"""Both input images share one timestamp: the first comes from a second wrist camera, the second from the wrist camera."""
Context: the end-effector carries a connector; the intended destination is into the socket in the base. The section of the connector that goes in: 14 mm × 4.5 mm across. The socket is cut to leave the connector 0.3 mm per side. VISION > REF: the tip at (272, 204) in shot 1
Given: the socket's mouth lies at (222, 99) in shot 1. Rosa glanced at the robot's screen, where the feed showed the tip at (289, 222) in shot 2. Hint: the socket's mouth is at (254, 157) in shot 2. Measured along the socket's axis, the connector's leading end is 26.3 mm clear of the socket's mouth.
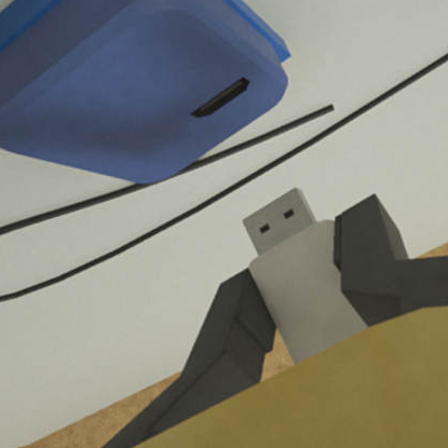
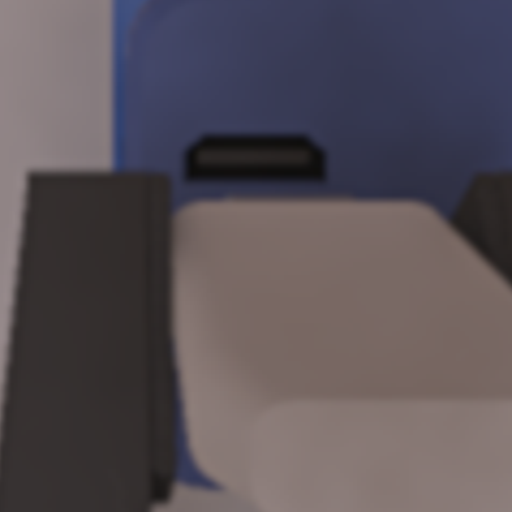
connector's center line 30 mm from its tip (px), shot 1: (334, 332)
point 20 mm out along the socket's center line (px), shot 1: (260, 178)
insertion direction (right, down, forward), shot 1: [-0.44, -0.89, 0.14]
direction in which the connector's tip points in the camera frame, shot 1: [-0.44, -0.89, 0.14]
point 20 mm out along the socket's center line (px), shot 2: (279, 204)
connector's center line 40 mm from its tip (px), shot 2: (391, 416)
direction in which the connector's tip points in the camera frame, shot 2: [0.00, -0.04, 1.00]
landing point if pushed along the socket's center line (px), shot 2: (254, 157)
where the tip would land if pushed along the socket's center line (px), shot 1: (221, 99)
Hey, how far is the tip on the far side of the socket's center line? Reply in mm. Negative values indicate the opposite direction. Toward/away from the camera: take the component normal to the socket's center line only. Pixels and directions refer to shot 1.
0.0
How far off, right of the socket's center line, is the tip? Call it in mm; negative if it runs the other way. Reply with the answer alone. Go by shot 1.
0.0
